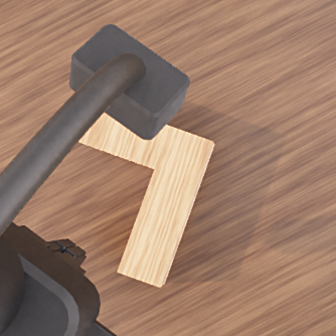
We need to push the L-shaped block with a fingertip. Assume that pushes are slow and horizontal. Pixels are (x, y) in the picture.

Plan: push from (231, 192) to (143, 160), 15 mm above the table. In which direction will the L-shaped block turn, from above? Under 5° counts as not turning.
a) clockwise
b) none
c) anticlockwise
c
